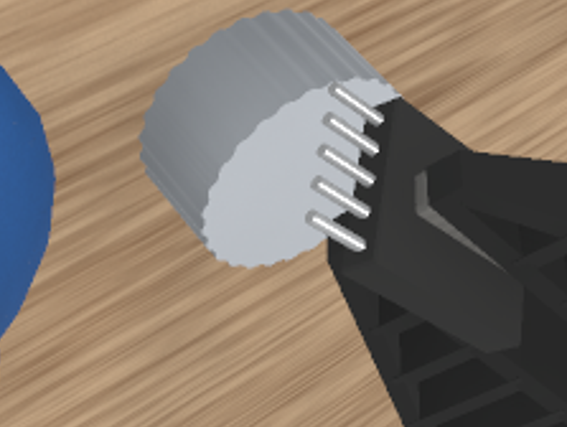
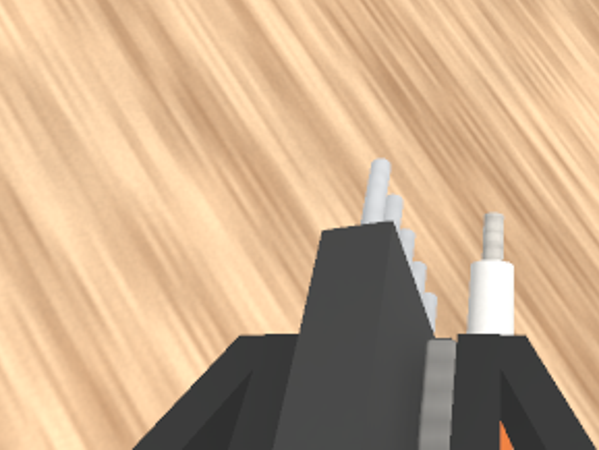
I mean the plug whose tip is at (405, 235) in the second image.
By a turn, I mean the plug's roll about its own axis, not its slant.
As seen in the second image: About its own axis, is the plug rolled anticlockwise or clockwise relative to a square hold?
Anticlockwise

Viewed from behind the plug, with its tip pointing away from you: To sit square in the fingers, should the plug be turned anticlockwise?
No

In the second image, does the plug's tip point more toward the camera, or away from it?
Away
